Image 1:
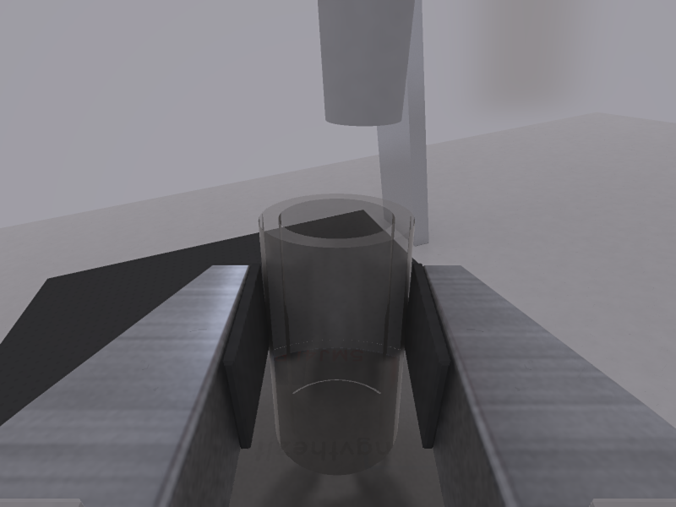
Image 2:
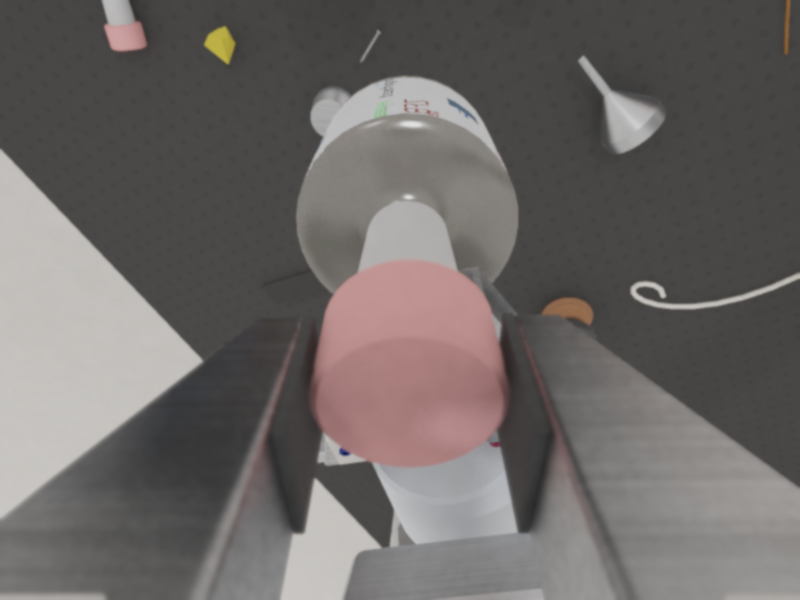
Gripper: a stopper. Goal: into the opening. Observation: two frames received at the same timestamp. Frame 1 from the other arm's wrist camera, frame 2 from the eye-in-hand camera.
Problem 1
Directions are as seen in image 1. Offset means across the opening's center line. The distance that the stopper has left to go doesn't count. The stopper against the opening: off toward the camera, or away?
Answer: away
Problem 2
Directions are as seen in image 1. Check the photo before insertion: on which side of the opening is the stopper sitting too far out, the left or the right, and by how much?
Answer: The right, 4.7 mm
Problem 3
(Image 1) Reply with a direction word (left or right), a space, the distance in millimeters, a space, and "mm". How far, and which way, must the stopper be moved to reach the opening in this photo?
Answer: left 4.7 mm
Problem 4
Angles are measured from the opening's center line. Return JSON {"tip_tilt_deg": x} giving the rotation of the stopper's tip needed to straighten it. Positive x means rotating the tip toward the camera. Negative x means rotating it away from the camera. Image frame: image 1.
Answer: {"tip_tilt_deg": 1.5}
